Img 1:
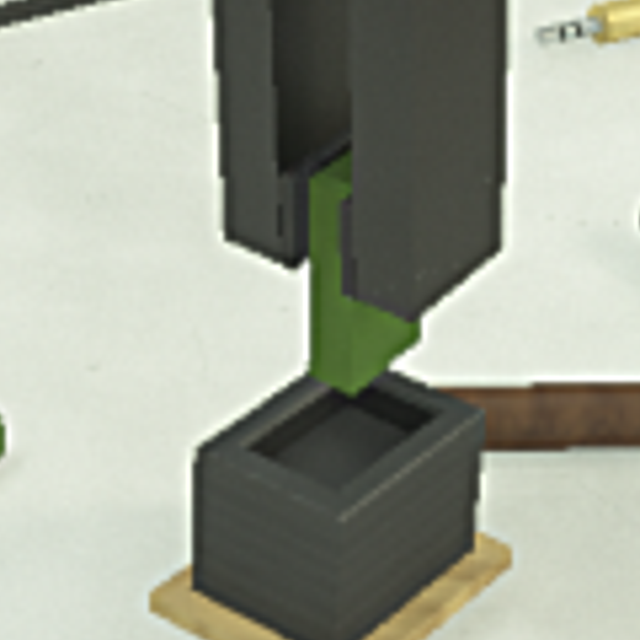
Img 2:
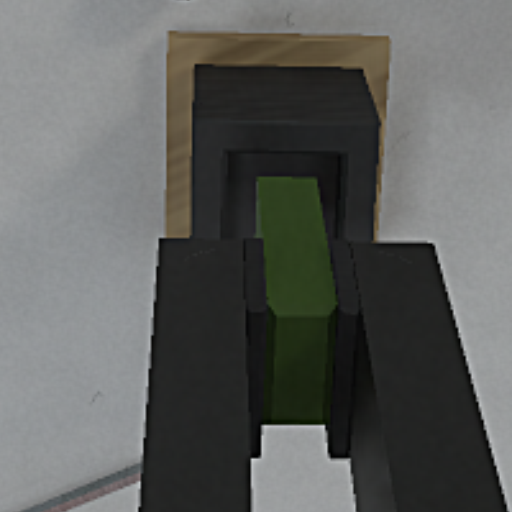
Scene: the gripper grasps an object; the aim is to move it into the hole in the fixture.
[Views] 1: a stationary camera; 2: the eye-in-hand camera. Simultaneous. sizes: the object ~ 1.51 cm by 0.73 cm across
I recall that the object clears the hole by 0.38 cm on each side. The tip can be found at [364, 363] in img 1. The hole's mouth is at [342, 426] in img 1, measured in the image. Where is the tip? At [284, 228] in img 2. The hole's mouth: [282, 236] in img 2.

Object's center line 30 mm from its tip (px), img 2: [298, 360]
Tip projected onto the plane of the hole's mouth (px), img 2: [281, 204]
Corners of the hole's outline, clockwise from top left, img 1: [244, 443], [350, 370], [438, 410], [335, 487]
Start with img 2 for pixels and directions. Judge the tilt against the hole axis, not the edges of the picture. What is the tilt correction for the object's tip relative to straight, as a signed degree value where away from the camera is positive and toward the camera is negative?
+3°
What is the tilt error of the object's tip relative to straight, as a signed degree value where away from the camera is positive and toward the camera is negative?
-3°
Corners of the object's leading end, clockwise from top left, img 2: [264, 180], [307, 181], [302, 274], [260, 273]
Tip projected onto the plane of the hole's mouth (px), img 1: [361, 411]
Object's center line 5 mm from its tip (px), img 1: [365, 332]
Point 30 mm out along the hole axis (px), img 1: [353, 230]
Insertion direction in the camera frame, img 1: [-0.08, 0.86, 0.51]
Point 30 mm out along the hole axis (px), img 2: [295, 349]
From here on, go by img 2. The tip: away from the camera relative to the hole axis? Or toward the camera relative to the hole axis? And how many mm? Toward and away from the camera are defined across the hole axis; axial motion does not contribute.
Toward, 4.6 mm
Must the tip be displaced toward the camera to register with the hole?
No
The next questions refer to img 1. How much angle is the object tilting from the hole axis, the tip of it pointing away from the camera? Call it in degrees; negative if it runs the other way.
+3
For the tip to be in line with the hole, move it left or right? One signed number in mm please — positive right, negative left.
-2.4
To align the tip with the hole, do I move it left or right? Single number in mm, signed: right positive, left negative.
-2.4
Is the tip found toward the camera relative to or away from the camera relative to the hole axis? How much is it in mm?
Away, 3.9 mm
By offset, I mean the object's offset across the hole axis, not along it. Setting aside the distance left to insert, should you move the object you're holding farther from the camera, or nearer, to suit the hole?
Nearer
